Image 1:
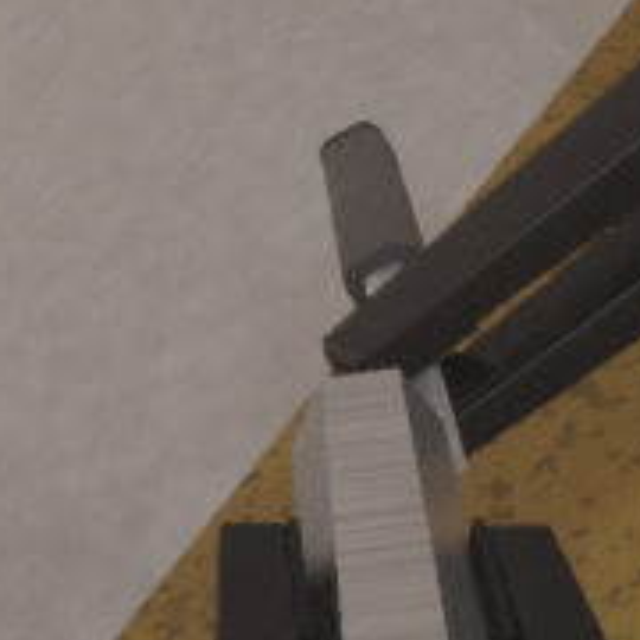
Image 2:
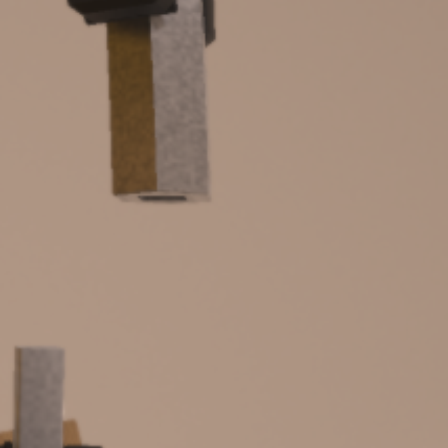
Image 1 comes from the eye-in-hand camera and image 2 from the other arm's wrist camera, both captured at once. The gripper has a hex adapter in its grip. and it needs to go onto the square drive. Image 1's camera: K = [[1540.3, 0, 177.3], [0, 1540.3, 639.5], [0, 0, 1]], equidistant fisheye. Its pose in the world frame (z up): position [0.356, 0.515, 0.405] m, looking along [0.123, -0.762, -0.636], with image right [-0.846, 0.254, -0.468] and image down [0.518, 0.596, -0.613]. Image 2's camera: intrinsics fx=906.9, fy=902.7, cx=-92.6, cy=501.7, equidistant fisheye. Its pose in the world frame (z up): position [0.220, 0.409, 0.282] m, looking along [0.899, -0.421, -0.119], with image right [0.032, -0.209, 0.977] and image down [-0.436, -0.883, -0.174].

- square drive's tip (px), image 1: (433, 460)
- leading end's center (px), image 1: (368, 431)
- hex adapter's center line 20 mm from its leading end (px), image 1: (381, 534)
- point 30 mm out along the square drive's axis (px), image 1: (463, 596)
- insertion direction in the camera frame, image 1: [0.04, -0.56, 0.83]
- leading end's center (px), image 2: (163, 198)
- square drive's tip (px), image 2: (39, 347)
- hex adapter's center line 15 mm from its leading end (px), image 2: (159, 97)
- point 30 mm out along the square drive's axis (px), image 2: (40, 135)
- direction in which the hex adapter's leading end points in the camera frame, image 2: [0.02, 0.98, 0.21]
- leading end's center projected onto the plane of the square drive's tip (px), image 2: (160, 349)
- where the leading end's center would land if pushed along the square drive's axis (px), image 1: (354, 346)

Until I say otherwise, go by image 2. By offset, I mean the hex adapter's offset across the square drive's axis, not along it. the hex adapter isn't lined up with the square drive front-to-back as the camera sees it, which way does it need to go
forward, toward the camera

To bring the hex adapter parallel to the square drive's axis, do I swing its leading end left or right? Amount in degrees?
1 degree left

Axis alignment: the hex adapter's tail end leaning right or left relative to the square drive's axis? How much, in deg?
1 degree left

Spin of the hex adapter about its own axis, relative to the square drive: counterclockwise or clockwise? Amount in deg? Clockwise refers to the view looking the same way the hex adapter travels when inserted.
22 degrees clockwise
